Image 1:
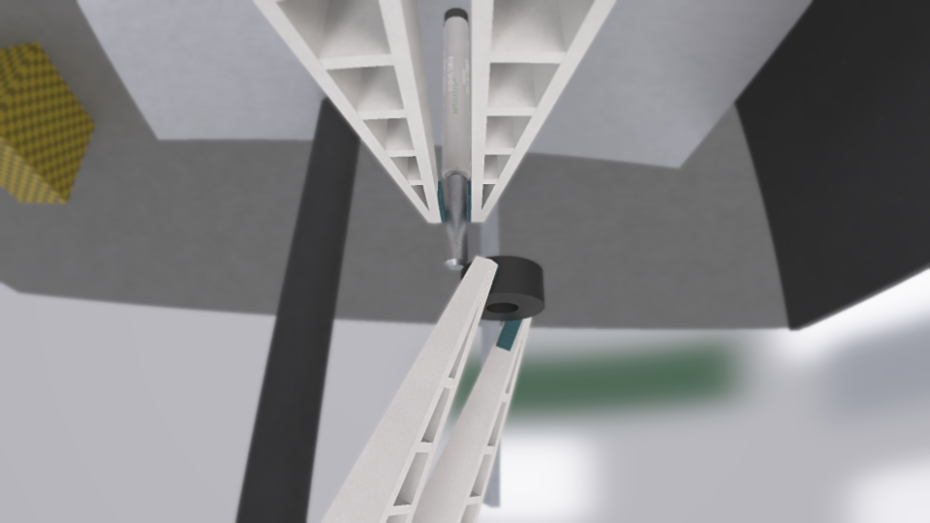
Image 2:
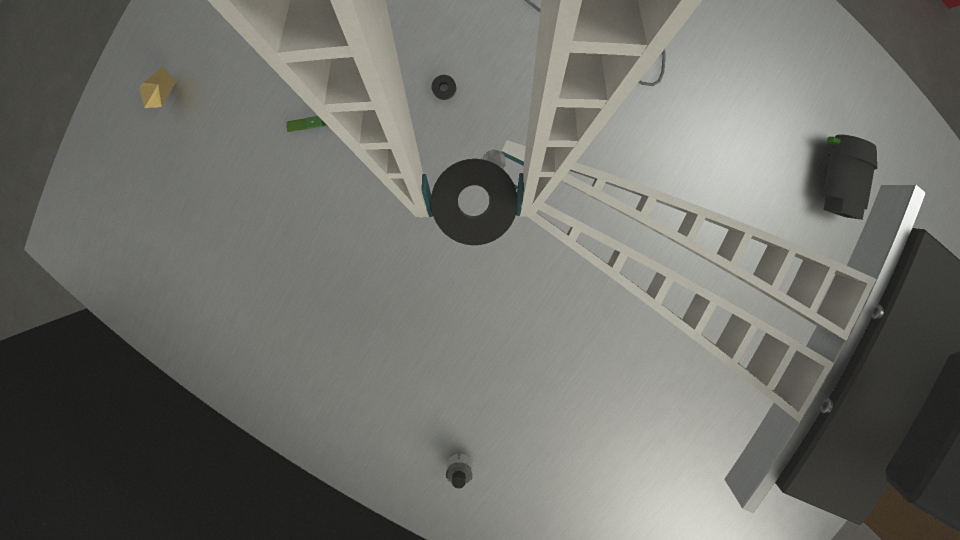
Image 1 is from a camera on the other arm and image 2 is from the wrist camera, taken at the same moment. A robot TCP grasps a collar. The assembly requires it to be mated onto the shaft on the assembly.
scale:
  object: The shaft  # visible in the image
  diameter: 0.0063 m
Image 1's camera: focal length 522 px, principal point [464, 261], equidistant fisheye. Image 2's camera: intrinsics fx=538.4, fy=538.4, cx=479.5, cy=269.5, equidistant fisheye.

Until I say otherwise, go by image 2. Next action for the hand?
Tilt the collar's back end 3° to the left, pivoting on its leading end. Move the collar 5.4 mm to the right and 10.4 mm toward the top of the picture. Then slide it straight on.
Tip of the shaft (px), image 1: [456, 267]
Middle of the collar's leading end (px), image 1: [502, 272]
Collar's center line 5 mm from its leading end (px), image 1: [502, 290]
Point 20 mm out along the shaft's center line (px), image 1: [457, 342]
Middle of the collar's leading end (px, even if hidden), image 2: [473, 200]
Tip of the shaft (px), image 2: [494, 161]
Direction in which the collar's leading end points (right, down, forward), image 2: [-0.04, -0.17, 0.98]
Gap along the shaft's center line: 1.5 mm
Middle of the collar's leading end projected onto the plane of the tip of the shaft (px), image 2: [473, 200]
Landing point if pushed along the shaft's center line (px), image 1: [501, 267]
